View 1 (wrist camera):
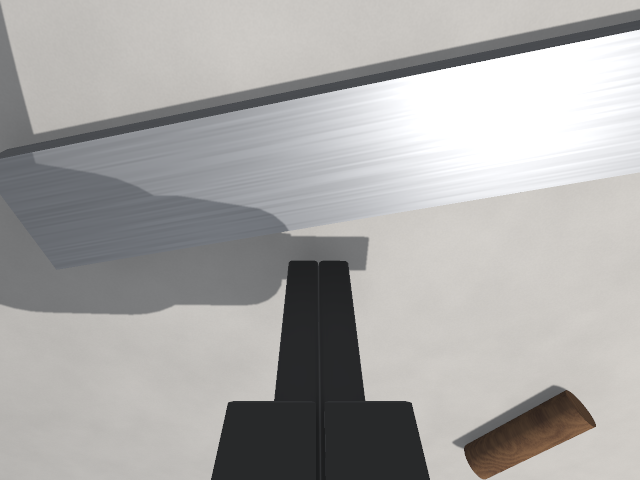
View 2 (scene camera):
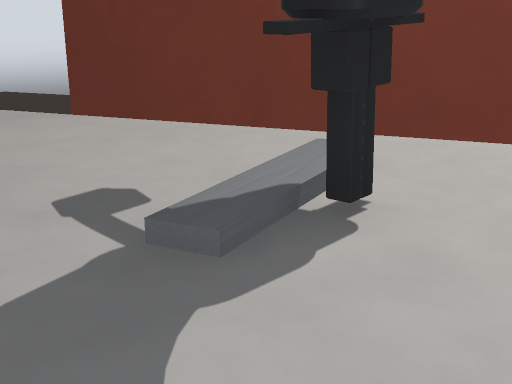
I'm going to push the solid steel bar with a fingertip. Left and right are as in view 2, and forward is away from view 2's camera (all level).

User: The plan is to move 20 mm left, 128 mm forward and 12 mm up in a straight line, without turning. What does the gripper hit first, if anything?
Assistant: The solid steel bar
